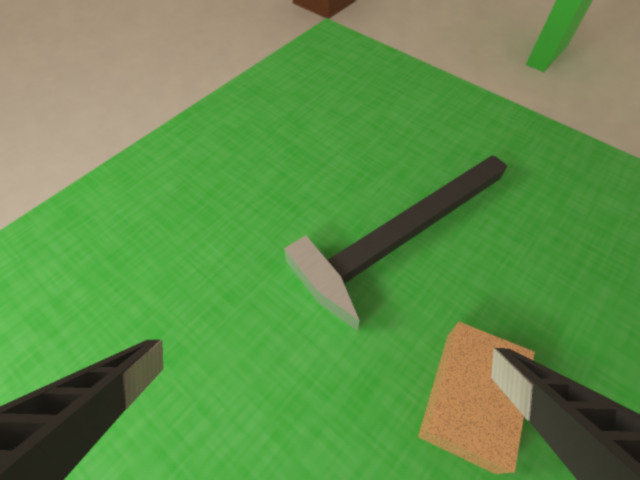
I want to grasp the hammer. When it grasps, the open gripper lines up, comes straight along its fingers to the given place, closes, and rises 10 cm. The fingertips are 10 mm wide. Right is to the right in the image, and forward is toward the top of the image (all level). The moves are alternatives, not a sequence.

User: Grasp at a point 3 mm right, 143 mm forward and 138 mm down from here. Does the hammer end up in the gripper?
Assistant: No.

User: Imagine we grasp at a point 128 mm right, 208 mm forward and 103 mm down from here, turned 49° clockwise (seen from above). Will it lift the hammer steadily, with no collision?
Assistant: No.

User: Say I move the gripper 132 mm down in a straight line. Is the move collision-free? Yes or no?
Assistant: Yes
